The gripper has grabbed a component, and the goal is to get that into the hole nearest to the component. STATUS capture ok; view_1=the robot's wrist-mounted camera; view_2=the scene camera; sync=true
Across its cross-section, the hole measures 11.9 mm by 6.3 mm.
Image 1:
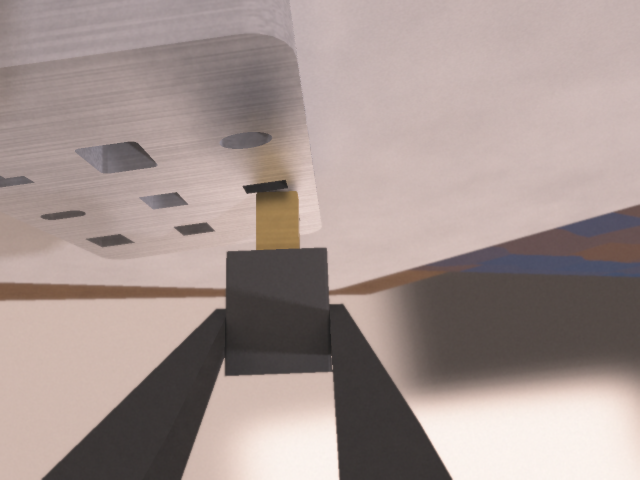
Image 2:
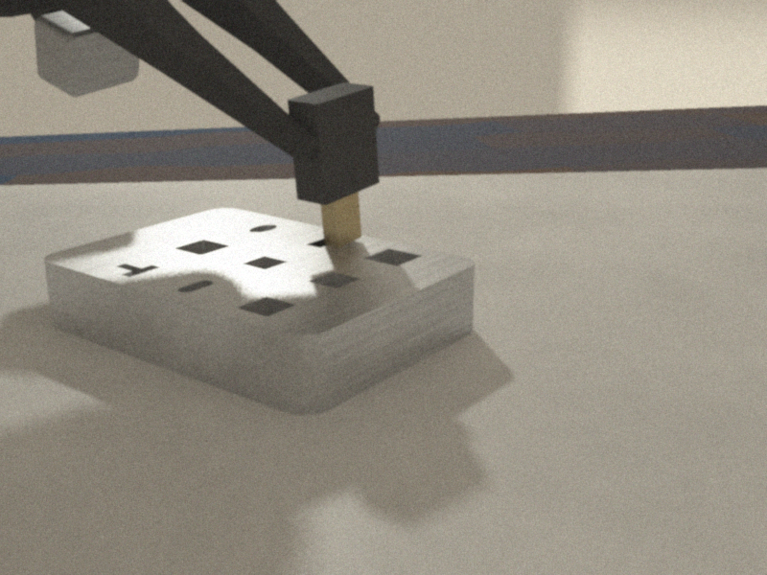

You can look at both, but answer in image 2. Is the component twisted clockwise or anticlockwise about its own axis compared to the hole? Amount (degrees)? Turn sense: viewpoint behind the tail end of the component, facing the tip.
clockwise, 2°
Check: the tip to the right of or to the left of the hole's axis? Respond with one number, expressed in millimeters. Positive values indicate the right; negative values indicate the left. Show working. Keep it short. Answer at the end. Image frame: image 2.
Tip at (343, 241), hole at (324, 242)
Gap along the axis ≈ 0.7 mm
Pushed straight in, it lands at (343, 243)
Its miss has a component of 18.3 px to the right
Scale that way ≈ 3.05 px/mm
Offset = 18.3 / 3.05 = 6.0 mm
Answer: 6.0
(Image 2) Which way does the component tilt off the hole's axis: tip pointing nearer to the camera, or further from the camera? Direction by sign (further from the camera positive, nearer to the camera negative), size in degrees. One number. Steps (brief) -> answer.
If it were straight, the component would be seen about 74° from end-on
It's seen about 69° from end-on
Its tail end leans 74 - 69 = 5° nearer to the camera, so its tip points further from the camera
Answer: 5
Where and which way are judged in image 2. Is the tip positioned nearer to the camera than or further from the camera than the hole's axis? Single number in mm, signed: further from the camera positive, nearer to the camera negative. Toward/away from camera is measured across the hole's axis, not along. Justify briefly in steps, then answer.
Image 2: tip at (343, 241), hole at (324, 242)
Image 1: tip at (277, 195), hole at (265, 187)
Let g be the gap along the axis, d the offset away from image 2's camera, and s the offset to the right in image 2
s ≈ 6.0 mm
In image 2 it looks 0.1 mm out along the axis: 0.96 g + 0.28 d = 0.1
In image 1 it looks 3.2 mm across the axis (right is positive): 0.68 d + 0.74 s = 3.2
Solving: g = 0.6 mm, d = -1.8 mm
Answer: -1.8
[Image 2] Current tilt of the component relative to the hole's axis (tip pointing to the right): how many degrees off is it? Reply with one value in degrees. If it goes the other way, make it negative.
3
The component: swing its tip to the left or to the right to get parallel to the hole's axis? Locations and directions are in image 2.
left
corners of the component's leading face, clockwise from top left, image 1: (257, 192), (296, 190), (297, 197), (260, 199)
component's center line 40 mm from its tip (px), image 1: (279, 338)
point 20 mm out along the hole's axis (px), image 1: (273, 257)
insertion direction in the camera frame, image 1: [-0.13, -0.95, 0.28]
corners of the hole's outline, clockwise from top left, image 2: (305, 244), (329, 236), (343, 239), (320, 247)
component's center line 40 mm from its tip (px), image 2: (333, 121)
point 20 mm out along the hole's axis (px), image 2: (323, 182)
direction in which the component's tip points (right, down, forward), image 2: [0.06, 0.92, 0.40]
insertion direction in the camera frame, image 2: [0.01, 0.95, 0.32]
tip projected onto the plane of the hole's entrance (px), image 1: (277, 192)
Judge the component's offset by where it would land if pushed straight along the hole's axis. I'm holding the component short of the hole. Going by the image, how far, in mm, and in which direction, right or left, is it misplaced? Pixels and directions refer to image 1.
3.1 mm, right
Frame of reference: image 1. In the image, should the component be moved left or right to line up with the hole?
Left
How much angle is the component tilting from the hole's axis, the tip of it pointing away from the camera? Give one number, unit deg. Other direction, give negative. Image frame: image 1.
-1
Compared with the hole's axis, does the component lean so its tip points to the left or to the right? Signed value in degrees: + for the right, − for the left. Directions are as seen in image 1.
5
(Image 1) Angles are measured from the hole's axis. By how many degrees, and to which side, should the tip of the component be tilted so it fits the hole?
5° to the left
